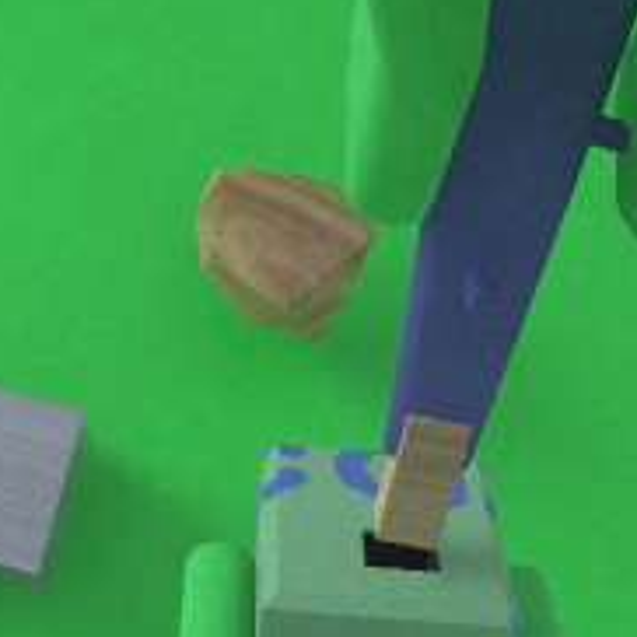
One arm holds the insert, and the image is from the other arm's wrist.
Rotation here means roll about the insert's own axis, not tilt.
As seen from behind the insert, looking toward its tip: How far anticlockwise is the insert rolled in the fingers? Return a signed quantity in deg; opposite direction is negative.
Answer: 0
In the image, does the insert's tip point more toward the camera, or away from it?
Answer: Away
